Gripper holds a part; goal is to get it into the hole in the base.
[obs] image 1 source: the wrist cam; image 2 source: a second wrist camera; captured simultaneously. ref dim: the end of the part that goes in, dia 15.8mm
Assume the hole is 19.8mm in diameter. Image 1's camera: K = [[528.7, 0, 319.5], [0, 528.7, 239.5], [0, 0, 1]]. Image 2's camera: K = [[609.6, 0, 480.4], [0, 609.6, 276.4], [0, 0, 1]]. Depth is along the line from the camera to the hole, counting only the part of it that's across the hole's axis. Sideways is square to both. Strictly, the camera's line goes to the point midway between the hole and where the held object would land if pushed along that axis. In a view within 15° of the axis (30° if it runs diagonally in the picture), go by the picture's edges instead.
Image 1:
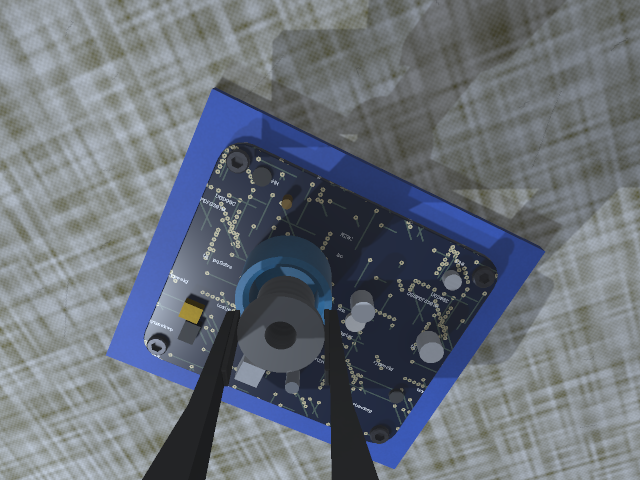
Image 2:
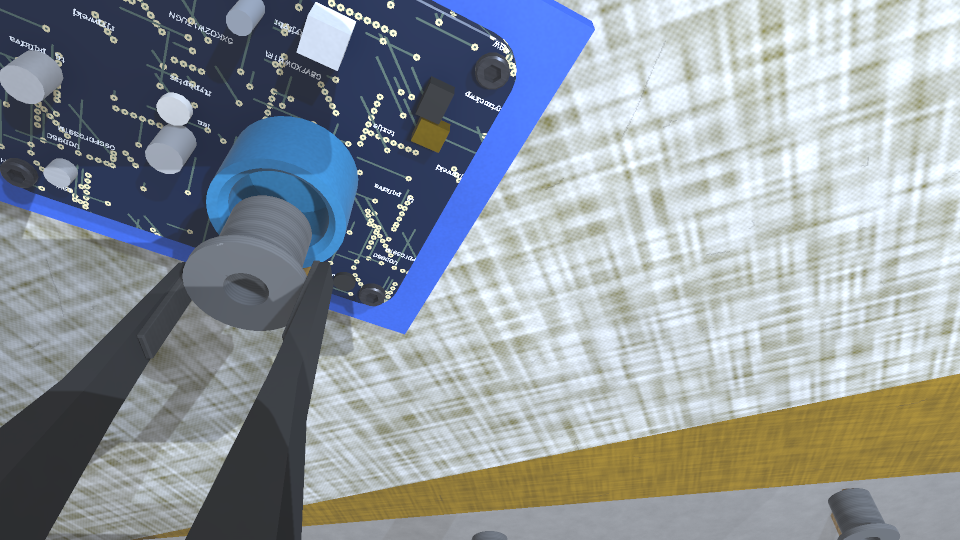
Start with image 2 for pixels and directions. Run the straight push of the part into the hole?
Yes. It's lined up and straight, so push it straight in.
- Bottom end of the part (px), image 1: [285, 301]
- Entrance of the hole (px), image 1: [283, 301]
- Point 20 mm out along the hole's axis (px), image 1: [277, 339]
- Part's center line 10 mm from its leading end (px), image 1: [283, 320]
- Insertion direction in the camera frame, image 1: [0.01, -0.36, 0.93]
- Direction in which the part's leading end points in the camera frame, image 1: [0.01, -0.36, 0.93]
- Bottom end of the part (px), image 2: [271, 228]
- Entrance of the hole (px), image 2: [277, 217]
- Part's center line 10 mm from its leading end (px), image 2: [257, 261]
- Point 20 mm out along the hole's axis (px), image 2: [248, 286]
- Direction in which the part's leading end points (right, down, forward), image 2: [0.00, -0.67, 0.74]
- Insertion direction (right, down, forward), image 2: [0.00, -0.67, 0.74]
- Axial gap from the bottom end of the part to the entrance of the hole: 2.2 mm
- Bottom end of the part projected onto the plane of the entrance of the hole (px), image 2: [274, 222]
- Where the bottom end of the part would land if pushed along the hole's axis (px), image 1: [286, 298]
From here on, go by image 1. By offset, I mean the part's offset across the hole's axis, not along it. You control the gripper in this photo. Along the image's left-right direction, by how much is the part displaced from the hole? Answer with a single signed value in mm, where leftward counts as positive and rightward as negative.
-0.7 mm
